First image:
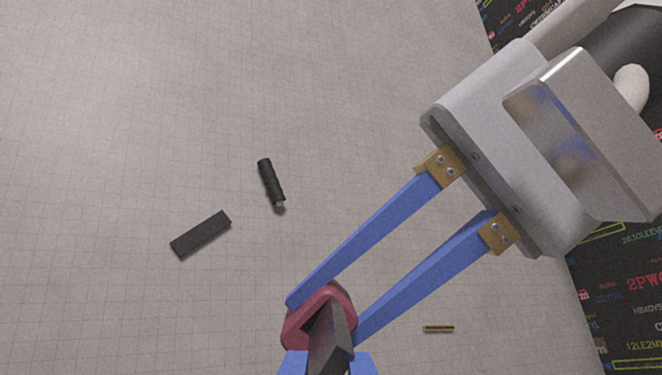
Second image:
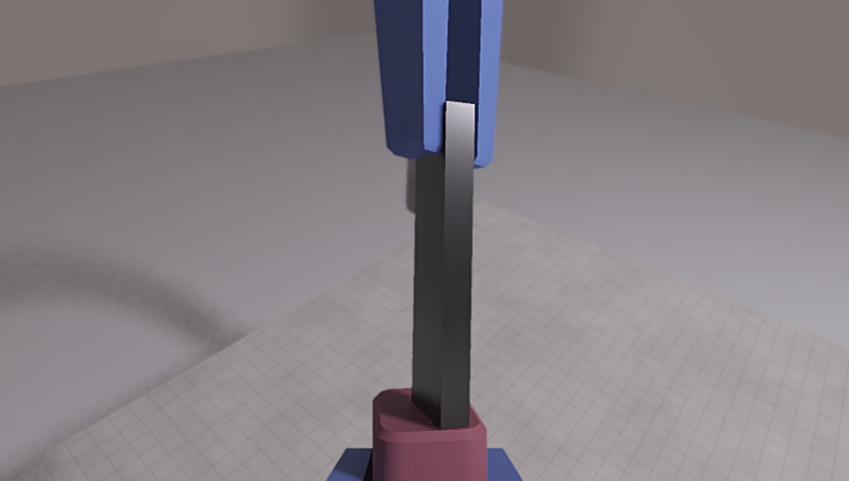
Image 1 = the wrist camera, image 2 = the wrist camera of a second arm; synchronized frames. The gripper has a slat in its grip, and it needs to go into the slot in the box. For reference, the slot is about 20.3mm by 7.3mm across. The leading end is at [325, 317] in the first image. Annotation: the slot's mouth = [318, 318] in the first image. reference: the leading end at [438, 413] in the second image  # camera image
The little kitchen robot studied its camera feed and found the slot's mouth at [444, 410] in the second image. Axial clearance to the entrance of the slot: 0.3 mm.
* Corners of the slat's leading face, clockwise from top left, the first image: [330, 296], [342, 303], [321, 338], [309, 331]
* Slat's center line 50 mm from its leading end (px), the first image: [327, 355]
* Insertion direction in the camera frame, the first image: [-0.04, 0.05, 1.00]
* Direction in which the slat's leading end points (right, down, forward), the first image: [-0.03, 0.06, 1.00]
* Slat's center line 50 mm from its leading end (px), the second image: [442, 199]
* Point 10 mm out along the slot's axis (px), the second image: [444, 368]
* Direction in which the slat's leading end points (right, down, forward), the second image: [-0.02, 1.00, -0.02]
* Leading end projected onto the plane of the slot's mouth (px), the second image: [438, 414]
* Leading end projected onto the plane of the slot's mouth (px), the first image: [325, 317]
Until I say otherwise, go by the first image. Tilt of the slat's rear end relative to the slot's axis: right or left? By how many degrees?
Left, 1 degree
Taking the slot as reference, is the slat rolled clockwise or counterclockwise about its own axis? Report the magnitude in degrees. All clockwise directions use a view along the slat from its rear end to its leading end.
Counterclockwise, 14 degrees
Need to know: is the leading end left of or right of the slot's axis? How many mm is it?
Right, 3.3 mm
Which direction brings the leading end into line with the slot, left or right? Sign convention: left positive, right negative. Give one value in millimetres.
+3.3
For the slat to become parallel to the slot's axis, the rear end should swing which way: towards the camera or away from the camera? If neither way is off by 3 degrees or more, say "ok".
ok
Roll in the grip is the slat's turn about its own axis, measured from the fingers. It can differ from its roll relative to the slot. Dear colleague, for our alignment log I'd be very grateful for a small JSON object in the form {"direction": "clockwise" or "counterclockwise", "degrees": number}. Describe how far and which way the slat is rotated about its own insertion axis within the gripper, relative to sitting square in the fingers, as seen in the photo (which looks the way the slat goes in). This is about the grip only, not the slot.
{"direction": "clockwise", "degrees": 30}
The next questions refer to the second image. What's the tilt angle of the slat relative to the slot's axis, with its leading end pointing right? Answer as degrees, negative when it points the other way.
-1
